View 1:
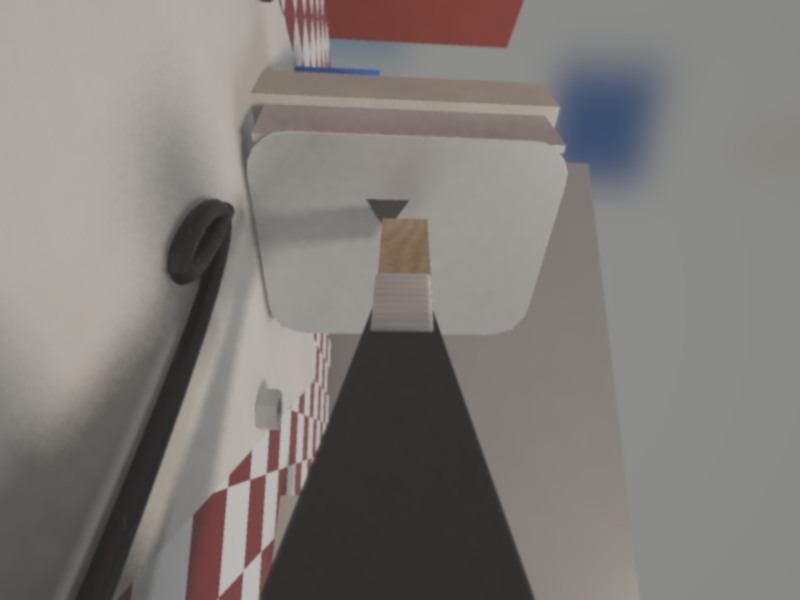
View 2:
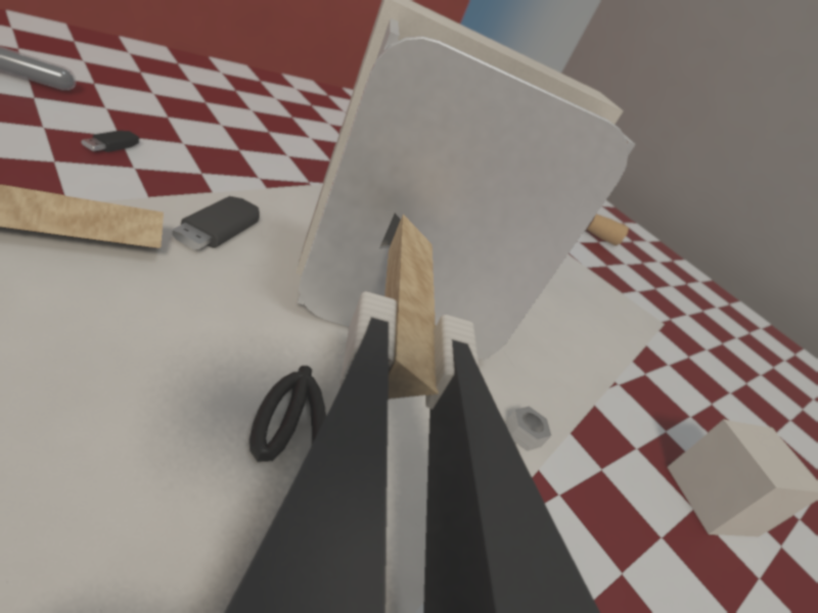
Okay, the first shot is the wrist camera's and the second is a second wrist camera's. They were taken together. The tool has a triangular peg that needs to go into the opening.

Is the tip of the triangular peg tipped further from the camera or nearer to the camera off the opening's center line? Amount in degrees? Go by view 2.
2.3° nearer
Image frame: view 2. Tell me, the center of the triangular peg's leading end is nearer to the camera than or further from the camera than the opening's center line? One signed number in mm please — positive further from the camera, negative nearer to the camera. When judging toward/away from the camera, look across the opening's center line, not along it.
-5.6
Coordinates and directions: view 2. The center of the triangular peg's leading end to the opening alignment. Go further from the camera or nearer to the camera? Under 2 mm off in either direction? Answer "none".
Further
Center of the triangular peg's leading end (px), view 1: x=404, y=229
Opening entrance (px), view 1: x=386, y=210
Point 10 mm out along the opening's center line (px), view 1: x=387, y=224
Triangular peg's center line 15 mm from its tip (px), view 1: x=404, y=252
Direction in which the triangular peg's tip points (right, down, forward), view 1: [0.01, -0.65, 0.76]
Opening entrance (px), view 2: x=398, y=235
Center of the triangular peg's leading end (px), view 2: x=407, y=236
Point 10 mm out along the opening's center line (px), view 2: x=398, y=248
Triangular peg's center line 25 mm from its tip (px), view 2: x=406, y=277
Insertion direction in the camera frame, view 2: [-0.04, -0.61, 0.79]
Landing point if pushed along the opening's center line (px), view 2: x=407, y=221
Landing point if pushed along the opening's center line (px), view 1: x=403, y=213
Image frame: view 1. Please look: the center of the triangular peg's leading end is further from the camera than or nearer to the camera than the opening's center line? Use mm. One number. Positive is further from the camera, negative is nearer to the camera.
+1.6
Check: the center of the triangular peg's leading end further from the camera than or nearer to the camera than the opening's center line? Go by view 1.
Further
